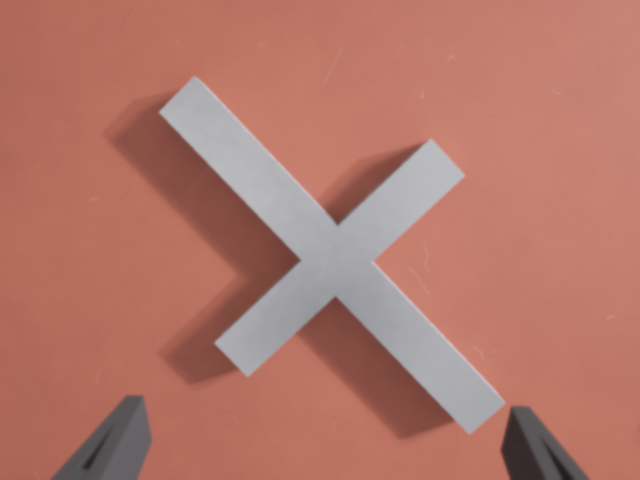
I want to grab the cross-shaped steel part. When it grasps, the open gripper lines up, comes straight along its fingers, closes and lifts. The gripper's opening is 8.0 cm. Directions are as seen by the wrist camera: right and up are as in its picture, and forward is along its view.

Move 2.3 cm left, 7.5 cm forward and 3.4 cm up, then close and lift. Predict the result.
A finger hits the cross-shaped steel part on the way in.

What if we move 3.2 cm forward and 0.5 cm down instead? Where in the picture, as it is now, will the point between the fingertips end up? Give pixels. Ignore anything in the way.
(324, 398)
